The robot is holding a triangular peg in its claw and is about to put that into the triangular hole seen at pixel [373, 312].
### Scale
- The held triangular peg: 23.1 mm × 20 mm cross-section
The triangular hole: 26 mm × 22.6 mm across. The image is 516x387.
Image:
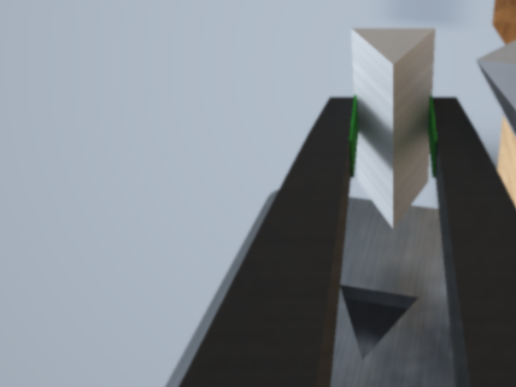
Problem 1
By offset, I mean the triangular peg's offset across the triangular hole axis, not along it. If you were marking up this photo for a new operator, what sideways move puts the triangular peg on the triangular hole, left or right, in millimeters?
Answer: Left, 6.6 mm

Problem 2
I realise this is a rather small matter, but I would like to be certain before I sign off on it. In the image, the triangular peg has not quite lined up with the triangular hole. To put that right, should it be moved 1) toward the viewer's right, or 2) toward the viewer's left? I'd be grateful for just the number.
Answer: 2

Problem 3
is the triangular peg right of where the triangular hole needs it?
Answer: yes

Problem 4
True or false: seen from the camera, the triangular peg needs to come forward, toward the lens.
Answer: True

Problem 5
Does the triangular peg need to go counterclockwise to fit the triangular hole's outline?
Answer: No

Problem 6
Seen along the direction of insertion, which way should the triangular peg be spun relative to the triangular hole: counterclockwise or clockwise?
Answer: It should be spun clockwise.
